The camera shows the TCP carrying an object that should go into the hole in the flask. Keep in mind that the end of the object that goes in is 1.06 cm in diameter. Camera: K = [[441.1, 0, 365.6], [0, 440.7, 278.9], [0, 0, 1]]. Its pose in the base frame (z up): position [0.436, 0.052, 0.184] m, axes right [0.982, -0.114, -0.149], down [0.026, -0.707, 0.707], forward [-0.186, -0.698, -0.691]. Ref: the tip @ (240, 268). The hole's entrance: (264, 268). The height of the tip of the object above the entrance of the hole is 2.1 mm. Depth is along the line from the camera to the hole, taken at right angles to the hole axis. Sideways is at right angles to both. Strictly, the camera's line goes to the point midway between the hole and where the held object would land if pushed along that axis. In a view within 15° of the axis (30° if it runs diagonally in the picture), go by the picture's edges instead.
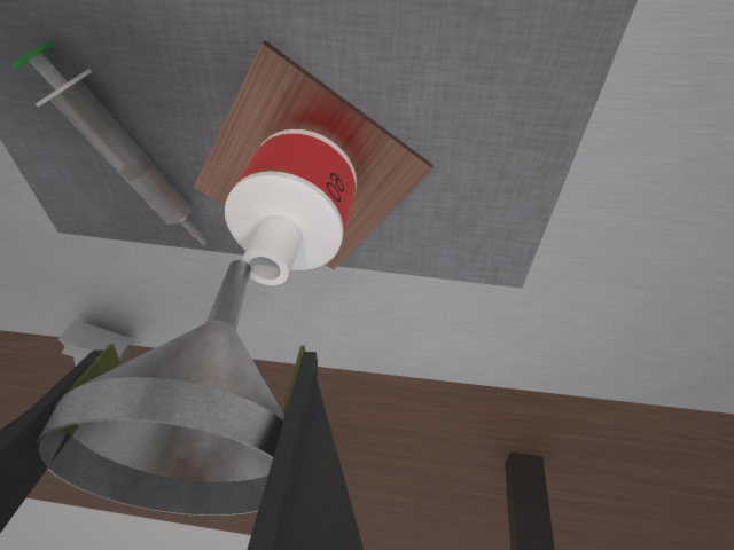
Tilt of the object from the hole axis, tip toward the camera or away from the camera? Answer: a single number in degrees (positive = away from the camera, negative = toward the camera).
3
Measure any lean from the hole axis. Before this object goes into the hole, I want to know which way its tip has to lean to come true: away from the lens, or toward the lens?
Toward the lens
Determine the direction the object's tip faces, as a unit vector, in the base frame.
[-0.12, 0.01, -0.99]
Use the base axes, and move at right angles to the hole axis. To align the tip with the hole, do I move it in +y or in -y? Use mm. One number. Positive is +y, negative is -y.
-2.0
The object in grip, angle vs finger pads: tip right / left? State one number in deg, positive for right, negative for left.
0
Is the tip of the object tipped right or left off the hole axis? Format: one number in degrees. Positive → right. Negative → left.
-6
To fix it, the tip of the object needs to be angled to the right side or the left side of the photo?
It needs to be angled to the right side.
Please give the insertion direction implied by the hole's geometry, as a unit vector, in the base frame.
[0.00, 0.00, -1.00]
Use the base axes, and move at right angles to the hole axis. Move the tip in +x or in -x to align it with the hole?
+x
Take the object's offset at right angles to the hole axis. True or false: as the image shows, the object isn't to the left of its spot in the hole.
False
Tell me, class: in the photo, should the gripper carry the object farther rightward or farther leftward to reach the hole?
It should carry it farther rightward.
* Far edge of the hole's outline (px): (260, 277)
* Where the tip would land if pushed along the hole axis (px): (242, 264)
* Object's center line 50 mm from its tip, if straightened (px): (184, 379)
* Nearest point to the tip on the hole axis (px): (263, 272)
